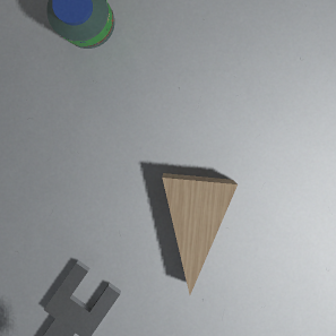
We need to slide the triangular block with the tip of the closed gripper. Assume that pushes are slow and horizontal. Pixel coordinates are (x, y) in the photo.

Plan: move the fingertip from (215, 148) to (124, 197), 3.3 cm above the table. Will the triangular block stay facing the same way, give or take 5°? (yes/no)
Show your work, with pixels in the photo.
In the photo, it goes mostly left.
The center of mass is at (195, 215).
The push's line passes above the center of mass.
Pushing left, above the center of mass, turns it counterclockwise.
Answer: no
